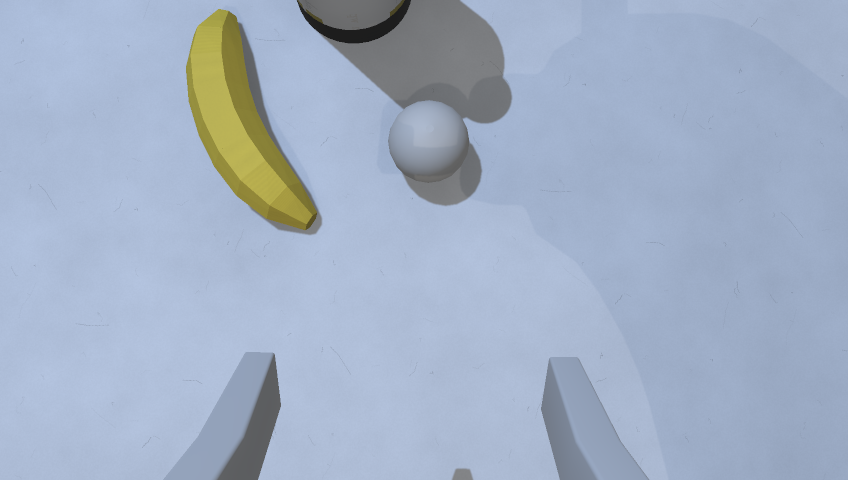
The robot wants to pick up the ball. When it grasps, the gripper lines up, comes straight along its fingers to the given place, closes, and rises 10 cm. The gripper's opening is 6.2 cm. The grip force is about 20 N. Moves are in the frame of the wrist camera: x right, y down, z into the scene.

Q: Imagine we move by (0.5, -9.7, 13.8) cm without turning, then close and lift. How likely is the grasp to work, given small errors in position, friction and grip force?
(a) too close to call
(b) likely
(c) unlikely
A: a

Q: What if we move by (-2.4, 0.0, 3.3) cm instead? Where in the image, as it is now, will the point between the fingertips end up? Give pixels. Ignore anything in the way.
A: (331, 353)

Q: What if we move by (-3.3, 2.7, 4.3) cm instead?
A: (309, 433)

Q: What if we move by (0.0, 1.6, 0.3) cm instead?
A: (412, 446)

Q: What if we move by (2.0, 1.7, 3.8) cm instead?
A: (480, 408)

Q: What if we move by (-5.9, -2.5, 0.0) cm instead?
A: (157, 275)

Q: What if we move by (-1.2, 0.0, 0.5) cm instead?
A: (364, 377)
